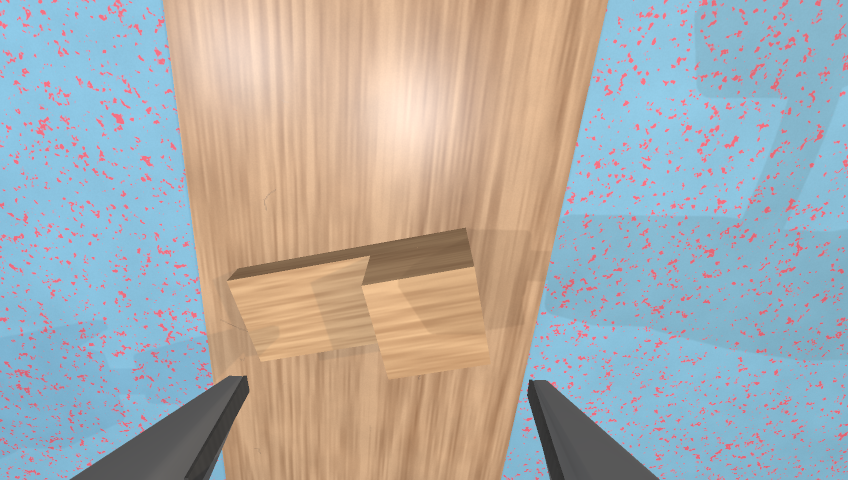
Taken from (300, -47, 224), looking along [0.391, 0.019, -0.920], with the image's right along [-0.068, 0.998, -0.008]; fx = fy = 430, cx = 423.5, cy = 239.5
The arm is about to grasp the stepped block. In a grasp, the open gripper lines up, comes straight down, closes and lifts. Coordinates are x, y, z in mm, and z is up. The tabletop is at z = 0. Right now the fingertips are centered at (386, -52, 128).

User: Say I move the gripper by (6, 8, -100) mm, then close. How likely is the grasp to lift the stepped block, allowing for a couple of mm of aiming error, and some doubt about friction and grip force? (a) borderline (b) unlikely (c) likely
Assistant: a

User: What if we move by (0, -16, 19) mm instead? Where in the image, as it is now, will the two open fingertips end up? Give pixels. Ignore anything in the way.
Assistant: (149, 432) and (476, 437)

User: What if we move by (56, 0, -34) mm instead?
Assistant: (292, 433) and (487, 436)
